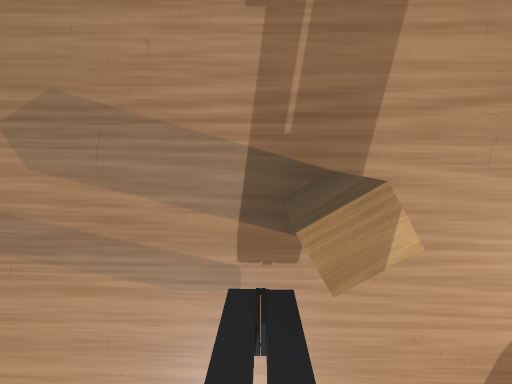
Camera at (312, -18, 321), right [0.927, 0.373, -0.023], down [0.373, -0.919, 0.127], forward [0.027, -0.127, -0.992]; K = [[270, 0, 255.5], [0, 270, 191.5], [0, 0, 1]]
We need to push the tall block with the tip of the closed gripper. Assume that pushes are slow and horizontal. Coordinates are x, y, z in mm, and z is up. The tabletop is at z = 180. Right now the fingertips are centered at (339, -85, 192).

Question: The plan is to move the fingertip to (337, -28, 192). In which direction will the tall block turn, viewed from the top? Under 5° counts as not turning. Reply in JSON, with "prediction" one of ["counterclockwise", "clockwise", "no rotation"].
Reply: {"prediction": "clockwise"}

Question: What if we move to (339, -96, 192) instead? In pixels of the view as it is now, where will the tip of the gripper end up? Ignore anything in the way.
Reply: (252, 319)
